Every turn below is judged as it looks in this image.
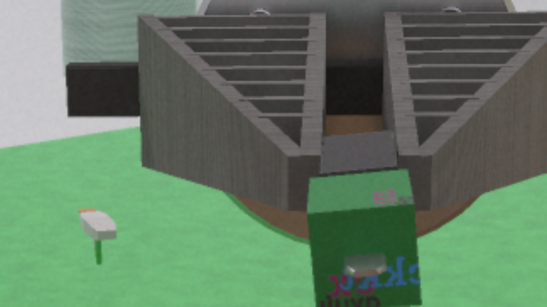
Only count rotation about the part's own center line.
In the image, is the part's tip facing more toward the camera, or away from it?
toward
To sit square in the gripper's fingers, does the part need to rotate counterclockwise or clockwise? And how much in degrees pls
clockwise, 5 degrees
